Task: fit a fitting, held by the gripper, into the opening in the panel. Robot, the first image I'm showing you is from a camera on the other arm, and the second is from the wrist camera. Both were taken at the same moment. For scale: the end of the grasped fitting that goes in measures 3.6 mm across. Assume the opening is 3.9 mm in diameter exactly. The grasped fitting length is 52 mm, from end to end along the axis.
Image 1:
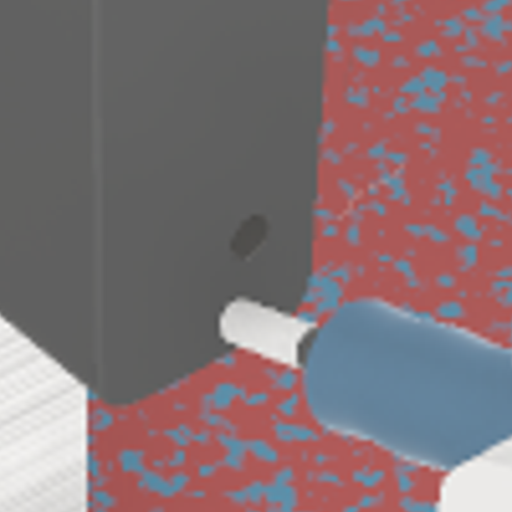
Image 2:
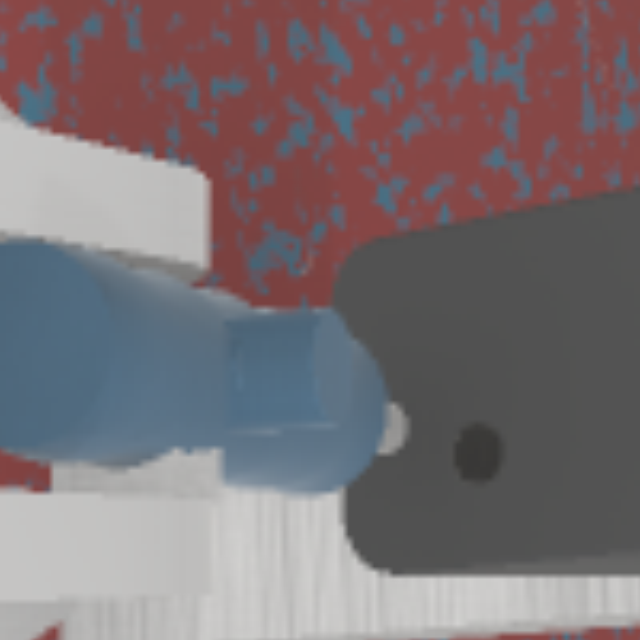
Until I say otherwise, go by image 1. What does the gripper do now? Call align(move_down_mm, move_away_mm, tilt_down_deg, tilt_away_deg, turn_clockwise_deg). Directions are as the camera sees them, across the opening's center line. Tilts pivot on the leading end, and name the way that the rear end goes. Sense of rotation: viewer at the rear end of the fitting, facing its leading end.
align(-6.0, -3.5, 12, 13, 0)
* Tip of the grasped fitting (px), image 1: x=237, y=321
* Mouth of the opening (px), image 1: x=250, y=237
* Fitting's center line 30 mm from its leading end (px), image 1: x=502, y=420
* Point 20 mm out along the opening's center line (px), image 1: x=424, y=364
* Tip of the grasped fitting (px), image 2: x=382, y=427
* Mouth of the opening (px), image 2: x=477, y=453
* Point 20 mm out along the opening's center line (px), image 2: x=285, y=438
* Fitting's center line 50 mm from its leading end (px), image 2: x=40, y=350
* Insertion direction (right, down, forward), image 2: [0.61, 0.00, 0.79]
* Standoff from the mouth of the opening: 1.4 mm
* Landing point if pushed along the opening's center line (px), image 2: x=394, y=428
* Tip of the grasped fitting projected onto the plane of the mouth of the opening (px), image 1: x=226, y=312
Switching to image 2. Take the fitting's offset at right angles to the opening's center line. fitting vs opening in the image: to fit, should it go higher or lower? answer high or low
low
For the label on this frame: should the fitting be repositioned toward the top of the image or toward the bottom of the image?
Bottom
